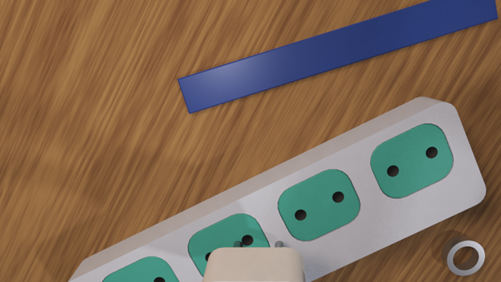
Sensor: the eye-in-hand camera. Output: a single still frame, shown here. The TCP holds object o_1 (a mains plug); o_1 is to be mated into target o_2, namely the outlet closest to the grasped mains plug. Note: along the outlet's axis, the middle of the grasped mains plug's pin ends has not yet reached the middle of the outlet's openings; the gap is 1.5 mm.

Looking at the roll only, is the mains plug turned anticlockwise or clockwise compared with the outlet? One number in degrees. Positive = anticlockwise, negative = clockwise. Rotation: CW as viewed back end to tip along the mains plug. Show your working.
Across its tip, its midline runs from (233, 244) to (284, 244)
Matched to the outlet, that would run from (236, 252) to (281, 235)
So it's rolled about 24° clockwise
So: -24
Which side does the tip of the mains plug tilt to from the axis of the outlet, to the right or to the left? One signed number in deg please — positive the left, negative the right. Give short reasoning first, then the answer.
Tip at (258, 244)
20 mm back along its center line: (256, 271)
If it were straight, that would be at (261, 266)
The difference has a component of 5.5 px to the left
At about 2.4 px/mm, that's 5.5 / 2.4 = 2.3 mm
Its back end leans asin(2.3 / 20) = 7° that way, so its tip points to the right
So: -7
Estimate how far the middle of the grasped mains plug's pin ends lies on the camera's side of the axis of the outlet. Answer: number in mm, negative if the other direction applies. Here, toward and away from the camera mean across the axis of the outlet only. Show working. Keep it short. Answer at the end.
Tip at (258, 244), outlet at (229, 249)
Gap along the axis ≈ 1.5 mm
Pushed straight in, it lands at (258, 242)
Its miss has a component of 4.6 px nearer to the camera
Scale that way ≈ 1.98 px/mm
Offset = 4.6 / 1.98 = 2.3 mm
So: 2.3
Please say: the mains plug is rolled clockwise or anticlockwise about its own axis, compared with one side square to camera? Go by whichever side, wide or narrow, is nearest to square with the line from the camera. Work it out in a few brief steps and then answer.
Across its tip, its midline runs from (233, 244) to (284, 244)
Square to the camera, that would run from (233, 241) to (283, 246)
So it's rolled about 7° anticlockwise
So: Anticlockwise
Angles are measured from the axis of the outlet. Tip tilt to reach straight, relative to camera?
7° away from the camera.
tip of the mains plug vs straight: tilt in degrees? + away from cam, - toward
-7°
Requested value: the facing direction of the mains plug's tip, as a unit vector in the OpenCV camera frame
[0.07, -0.35, 0.93]
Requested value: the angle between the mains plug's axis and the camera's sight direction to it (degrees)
34
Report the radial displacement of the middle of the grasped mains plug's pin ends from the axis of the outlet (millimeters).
14.0
